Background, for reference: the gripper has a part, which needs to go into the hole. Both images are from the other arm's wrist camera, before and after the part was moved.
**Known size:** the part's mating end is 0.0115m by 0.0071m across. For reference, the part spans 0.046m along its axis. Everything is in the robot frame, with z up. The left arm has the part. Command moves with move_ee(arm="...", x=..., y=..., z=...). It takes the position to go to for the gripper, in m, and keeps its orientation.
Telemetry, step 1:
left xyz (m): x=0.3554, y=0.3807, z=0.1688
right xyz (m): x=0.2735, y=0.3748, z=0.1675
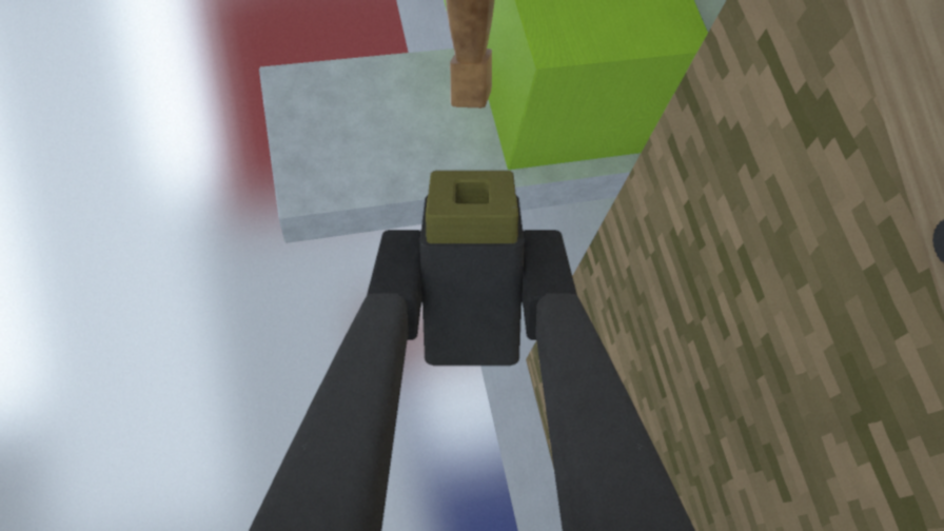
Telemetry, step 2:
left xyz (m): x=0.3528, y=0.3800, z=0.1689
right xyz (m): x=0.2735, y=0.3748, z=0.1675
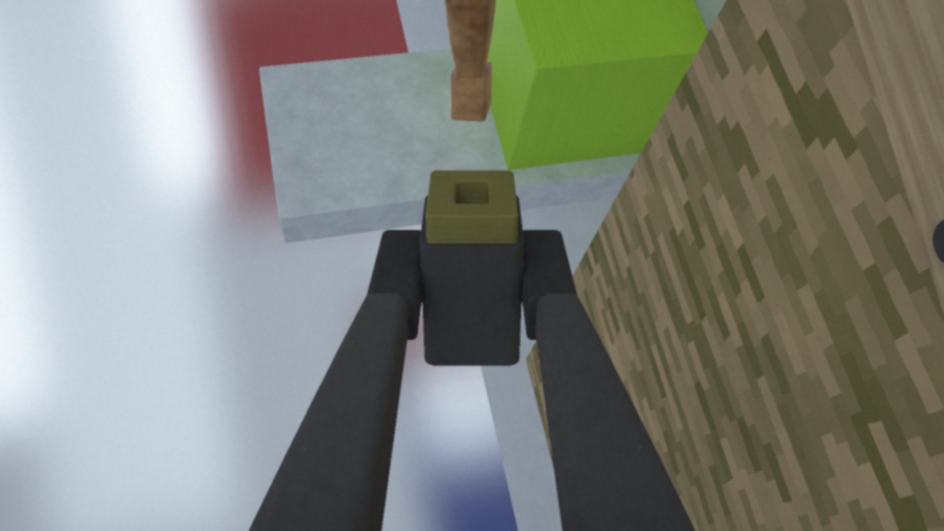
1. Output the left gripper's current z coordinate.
0.1689 m
